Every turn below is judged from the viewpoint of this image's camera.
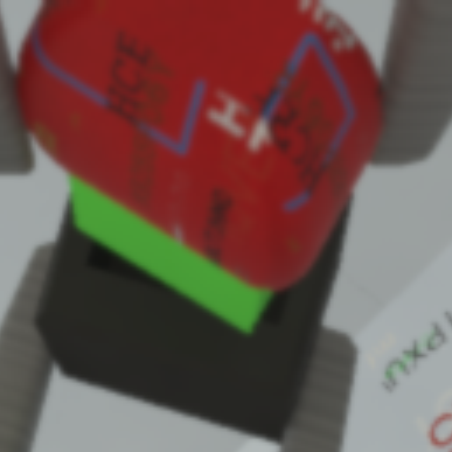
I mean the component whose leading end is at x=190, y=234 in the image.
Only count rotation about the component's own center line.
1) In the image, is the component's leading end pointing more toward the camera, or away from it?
away

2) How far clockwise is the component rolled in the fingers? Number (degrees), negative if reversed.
31

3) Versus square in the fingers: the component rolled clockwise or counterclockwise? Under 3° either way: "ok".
clockwise
